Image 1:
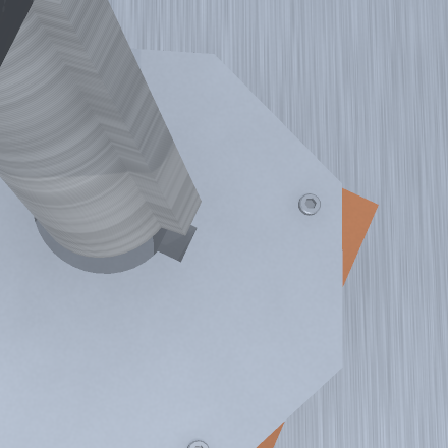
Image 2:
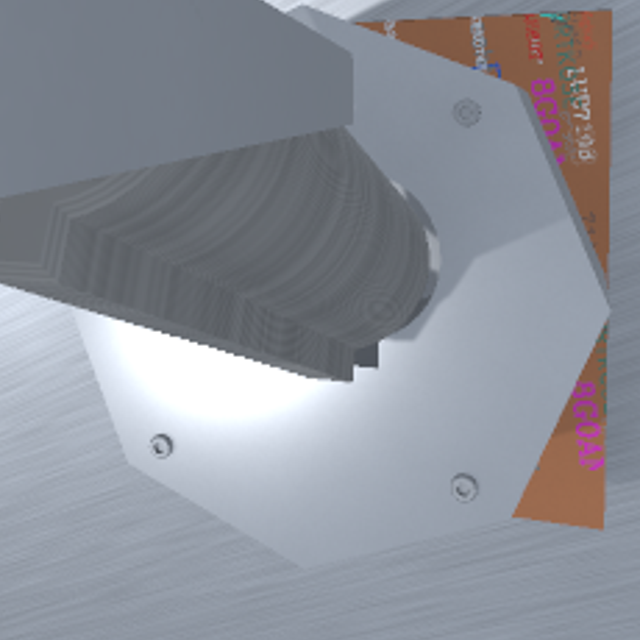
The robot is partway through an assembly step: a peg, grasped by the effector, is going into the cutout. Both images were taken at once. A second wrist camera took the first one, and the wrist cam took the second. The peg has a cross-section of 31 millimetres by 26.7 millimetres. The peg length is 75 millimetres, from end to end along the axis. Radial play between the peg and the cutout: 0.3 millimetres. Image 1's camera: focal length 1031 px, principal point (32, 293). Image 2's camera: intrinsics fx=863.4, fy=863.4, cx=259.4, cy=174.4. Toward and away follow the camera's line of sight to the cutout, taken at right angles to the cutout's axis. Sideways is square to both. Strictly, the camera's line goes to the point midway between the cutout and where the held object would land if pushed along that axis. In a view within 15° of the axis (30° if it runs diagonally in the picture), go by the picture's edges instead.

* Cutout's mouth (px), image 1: (103, 204)
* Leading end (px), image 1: (108, 192)
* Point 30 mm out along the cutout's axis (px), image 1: (119, 148)
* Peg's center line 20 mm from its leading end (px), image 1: (77, 144)
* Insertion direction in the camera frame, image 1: [-0.02, 0.23, 0.97]
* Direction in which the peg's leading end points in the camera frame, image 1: [0.33, 0.31, 0.89]
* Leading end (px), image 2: (344, 263)
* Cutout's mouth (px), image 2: (354, 256)
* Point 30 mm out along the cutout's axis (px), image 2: (297, 289)
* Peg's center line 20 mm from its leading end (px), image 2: (299, 230)
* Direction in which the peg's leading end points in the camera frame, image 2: [0.38, 0.31, 0.87]
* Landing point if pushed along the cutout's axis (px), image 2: (355, 256)
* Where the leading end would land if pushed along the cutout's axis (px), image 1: (105, 204)

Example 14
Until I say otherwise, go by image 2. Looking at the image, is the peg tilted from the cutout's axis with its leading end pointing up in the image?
No

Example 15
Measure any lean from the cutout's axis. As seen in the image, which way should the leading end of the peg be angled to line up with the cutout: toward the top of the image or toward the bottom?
top

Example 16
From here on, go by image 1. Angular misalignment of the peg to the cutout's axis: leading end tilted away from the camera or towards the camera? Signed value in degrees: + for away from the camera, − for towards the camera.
-0.4
